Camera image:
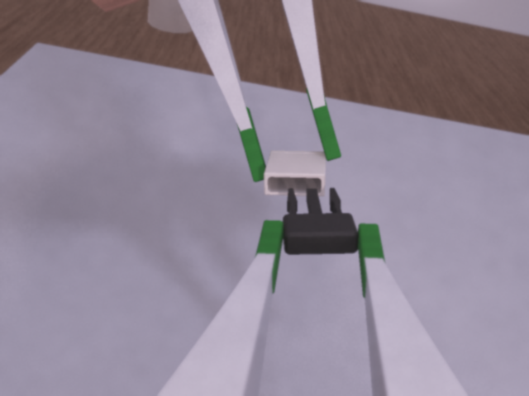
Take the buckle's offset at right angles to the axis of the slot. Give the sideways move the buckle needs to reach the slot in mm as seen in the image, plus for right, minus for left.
-7 mm
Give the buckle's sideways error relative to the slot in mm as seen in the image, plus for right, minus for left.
+7 mm
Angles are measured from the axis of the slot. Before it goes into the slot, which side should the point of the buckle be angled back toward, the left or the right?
It should be angled back toward the right.
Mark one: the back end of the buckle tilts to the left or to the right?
right
